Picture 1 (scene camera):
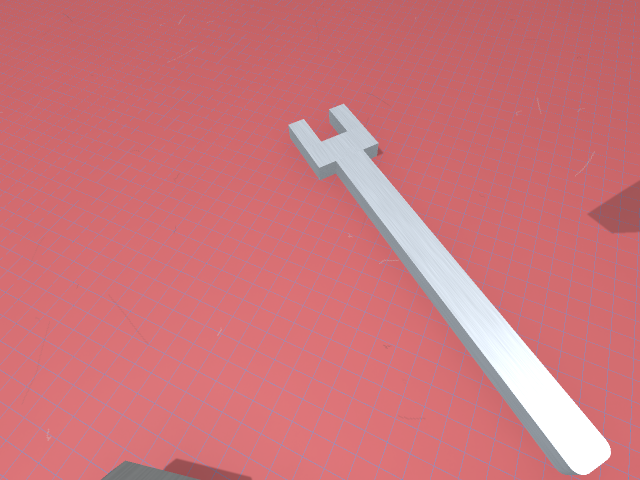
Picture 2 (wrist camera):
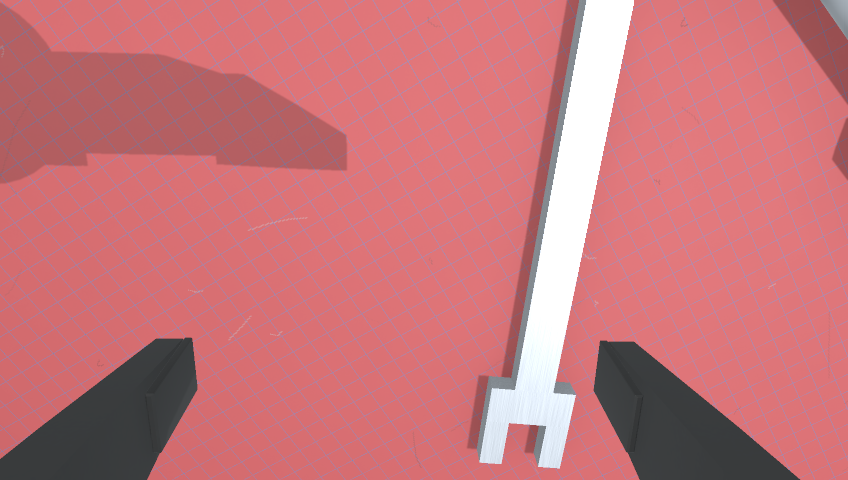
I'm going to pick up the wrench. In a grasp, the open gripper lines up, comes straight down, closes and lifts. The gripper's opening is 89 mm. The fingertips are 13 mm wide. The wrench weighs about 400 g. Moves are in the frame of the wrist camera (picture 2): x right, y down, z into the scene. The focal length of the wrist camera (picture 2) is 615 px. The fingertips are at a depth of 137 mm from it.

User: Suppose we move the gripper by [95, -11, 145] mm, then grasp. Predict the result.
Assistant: It's held firmly, and lifts cleanly.
